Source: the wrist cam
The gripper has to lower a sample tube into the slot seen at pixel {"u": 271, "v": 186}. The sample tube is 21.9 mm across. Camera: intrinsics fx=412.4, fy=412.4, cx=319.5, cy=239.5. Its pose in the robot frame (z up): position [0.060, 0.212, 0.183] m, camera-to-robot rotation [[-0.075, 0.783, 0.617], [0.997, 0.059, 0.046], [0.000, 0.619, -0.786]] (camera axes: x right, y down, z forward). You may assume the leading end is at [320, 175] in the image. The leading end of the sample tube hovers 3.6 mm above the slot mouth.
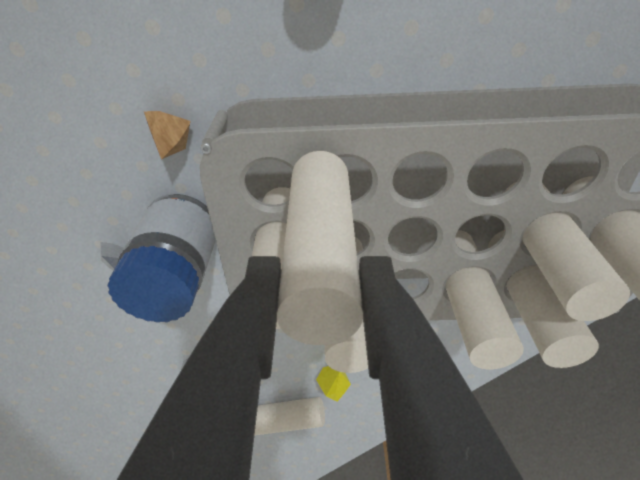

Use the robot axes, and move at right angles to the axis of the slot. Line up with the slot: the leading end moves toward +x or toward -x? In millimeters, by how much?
+x, 8.6 mm
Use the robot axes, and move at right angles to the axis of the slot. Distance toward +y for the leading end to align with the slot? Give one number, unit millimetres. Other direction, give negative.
-19.5
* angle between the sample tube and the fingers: 0°
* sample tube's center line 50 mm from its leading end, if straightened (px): [320, 258]
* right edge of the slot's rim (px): [298, 189]
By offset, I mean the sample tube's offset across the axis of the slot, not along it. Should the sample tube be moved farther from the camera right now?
Yes
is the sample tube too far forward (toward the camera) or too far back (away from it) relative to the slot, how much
too far forward, 9.4 mm
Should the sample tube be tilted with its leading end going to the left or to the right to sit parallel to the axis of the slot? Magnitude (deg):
0°
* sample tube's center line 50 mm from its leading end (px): [320, 258]
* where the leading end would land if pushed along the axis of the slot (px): [320, 170]
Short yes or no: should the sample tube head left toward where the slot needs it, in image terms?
Yes
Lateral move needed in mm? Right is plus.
-19.1 mm
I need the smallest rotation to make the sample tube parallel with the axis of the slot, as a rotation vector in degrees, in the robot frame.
[0, 0, 0]
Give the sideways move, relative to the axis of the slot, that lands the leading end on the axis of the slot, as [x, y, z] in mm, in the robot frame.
[8.6, -19.5, 0.0]
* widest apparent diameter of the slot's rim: 55 px
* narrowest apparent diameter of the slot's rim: 46 px
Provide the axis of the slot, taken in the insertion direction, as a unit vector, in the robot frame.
[0.00, 0.00, -1.00]
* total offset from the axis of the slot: 21.3 mm
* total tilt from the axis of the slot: 0°
